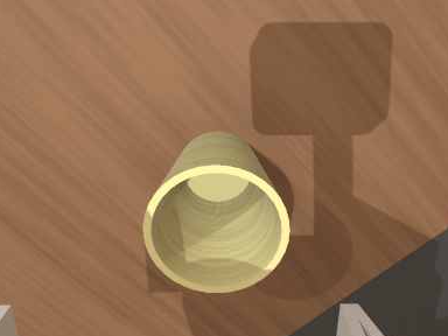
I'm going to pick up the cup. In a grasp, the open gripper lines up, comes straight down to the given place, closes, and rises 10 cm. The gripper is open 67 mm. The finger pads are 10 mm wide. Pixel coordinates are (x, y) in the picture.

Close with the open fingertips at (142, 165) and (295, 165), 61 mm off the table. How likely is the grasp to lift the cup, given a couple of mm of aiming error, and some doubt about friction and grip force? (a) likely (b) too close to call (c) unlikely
c
